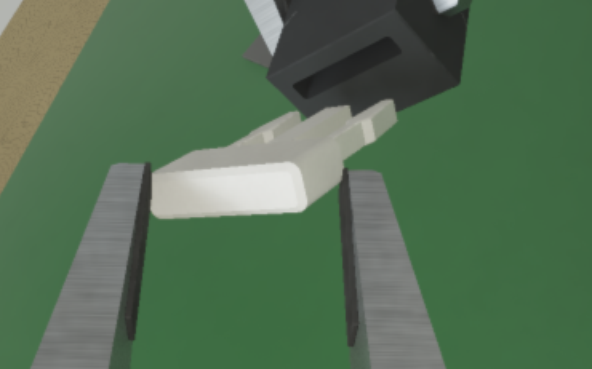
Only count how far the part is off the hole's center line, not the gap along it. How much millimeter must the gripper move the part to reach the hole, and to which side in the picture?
1.4 mm to the left

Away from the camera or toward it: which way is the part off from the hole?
toward

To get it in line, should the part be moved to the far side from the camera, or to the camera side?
To the far side from the camera, 1.5 mm.

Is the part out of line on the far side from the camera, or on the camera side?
On the camera side, 1.5 mm.

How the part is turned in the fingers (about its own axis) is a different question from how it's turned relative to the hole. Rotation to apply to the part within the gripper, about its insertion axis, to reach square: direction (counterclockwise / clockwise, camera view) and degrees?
clockwise, 17°

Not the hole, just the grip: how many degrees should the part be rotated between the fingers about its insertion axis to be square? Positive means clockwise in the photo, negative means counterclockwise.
17°

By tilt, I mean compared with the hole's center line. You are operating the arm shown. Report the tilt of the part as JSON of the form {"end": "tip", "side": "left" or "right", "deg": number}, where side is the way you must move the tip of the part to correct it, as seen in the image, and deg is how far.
{"end": "tip", "side": "left", "deg": 20}

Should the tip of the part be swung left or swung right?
It should be swung left.

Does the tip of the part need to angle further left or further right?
Further left

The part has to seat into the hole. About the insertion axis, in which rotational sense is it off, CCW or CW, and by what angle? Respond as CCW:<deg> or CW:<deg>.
CW:17

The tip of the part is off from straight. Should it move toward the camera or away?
toward
